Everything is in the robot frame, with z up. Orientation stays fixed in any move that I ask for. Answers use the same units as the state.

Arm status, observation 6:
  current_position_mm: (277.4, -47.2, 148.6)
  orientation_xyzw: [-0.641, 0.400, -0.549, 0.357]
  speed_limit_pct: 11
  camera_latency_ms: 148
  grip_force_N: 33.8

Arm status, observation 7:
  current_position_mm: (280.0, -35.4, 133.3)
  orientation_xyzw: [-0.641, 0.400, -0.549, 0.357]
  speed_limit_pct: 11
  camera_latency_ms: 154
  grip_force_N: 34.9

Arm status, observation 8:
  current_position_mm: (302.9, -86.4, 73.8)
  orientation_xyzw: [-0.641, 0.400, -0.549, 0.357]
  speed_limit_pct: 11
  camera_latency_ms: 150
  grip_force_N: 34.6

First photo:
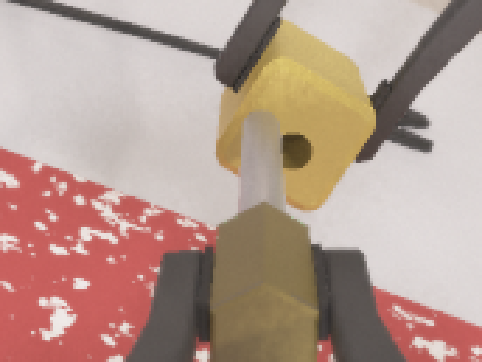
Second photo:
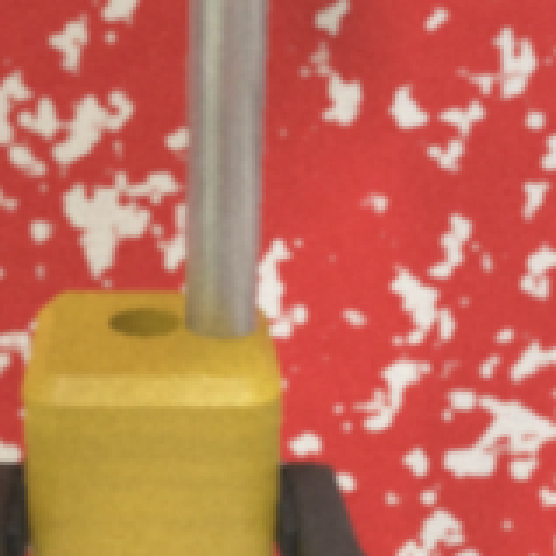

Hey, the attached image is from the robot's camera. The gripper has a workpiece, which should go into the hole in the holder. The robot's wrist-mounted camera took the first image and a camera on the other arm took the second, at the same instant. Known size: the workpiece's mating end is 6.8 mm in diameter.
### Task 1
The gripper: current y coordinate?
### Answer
-86.4 mm
